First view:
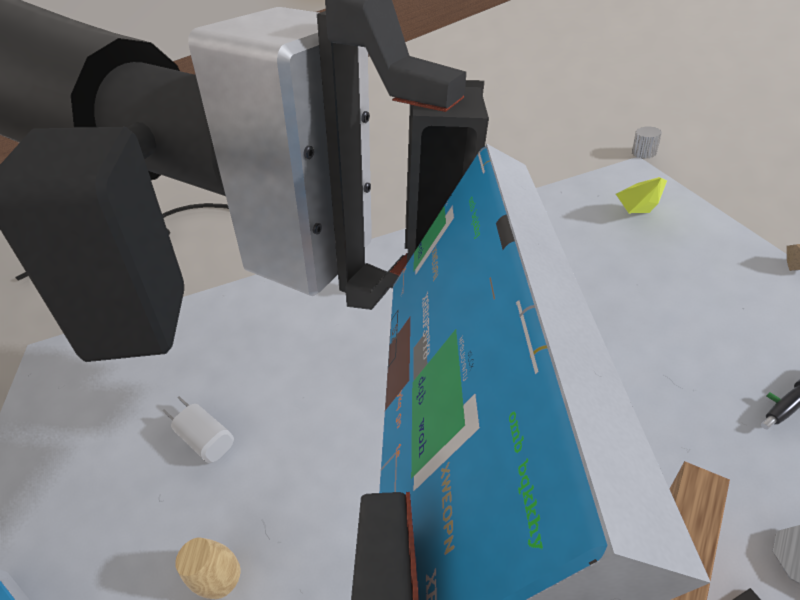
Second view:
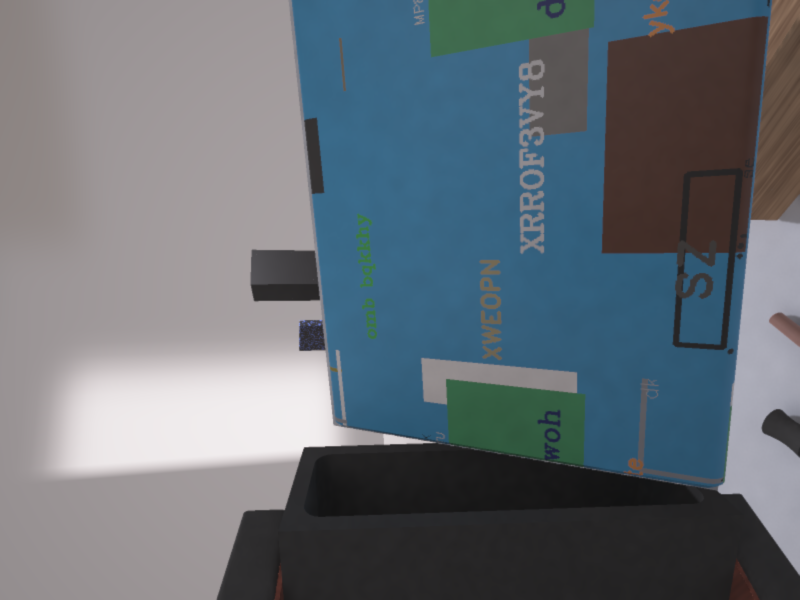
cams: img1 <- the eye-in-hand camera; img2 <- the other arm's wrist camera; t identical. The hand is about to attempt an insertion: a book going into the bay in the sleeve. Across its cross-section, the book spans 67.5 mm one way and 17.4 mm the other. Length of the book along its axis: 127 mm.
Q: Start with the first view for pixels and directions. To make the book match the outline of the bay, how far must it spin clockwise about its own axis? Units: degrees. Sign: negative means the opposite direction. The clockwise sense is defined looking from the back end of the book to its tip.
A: -26
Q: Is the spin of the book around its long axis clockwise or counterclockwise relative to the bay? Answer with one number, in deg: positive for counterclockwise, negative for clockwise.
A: -26
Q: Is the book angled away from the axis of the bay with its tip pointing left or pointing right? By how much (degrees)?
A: 1 degree left
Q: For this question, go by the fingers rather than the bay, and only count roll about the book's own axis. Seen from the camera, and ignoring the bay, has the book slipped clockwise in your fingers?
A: Yes
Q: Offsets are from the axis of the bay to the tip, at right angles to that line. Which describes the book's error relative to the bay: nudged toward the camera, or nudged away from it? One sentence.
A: It's nudged away from the camera.
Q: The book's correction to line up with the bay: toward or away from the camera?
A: Toward
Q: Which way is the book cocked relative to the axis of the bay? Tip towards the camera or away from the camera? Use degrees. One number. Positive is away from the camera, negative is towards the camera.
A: +3
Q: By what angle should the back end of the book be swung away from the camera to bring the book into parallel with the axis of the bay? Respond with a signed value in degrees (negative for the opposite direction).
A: +3
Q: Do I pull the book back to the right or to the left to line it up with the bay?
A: left
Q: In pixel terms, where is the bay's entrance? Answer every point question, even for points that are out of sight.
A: (441, 216)
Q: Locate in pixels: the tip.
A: (452, 232)
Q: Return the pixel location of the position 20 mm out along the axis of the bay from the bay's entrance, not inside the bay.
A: (443, 247)
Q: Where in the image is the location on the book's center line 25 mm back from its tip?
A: (457, 271)
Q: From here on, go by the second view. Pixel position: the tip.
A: (506, 431)
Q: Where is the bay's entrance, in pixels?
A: (496, 476)
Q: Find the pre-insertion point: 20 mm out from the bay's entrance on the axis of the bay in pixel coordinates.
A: (500, 375)
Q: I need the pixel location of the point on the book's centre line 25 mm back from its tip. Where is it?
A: (504, 304)
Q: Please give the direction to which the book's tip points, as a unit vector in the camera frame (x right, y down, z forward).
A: [0.06, 0.97, 0.22]
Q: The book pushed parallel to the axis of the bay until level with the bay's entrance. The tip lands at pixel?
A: (505, 463)
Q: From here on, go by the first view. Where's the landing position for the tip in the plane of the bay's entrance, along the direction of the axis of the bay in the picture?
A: (452, 222)
